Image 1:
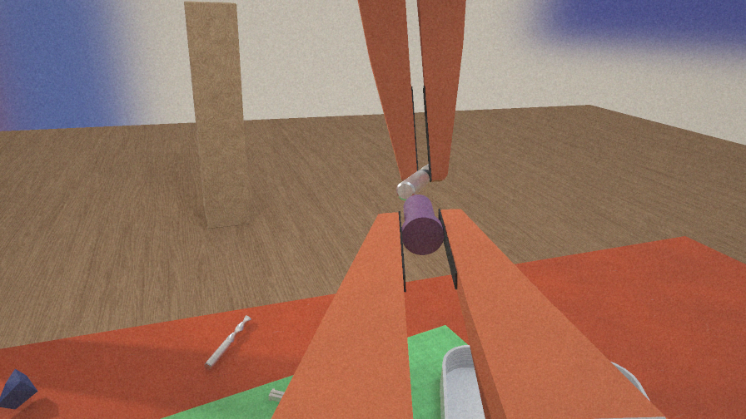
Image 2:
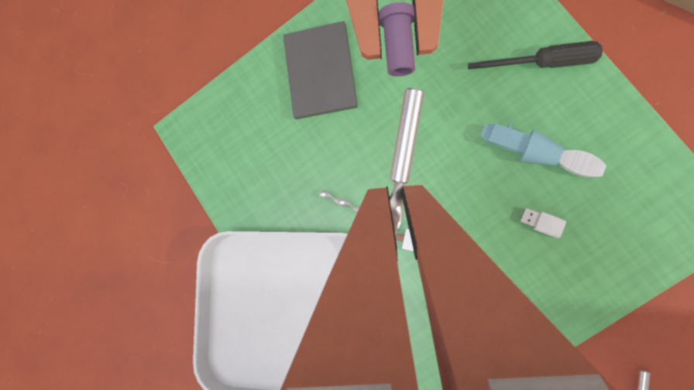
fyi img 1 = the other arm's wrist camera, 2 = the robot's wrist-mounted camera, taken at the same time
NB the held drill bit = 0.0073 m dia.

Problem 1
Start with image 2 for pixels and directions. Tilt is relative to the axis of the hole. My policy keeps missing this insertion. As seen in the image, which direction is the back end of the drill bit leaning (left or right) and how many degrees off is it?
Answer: Left, 15.1 degrees
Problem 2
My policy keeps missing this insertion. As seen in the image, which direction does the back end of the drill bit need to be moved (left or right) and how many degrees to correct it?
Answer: Right, 15.1 degrees
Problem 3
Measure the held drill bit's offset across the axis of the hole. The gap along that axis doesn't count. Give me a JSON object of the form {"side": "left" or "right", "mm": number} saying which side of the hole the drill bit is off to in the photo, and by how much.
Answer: {"side": "right", "mm": 4.3}
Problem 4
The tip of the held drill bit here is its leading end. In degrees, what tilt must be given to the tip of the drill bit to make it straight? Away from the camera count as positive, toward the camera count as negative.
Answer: +10.5°
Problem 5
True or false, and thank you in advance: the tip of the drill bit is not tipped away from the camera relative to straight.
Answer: True
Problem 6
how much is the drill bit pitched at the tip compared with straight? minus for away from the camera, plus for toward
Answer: +10.5°
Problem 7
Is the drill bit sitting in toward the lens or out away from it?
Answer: in
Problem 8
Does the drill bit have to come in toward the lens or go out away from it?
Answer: out
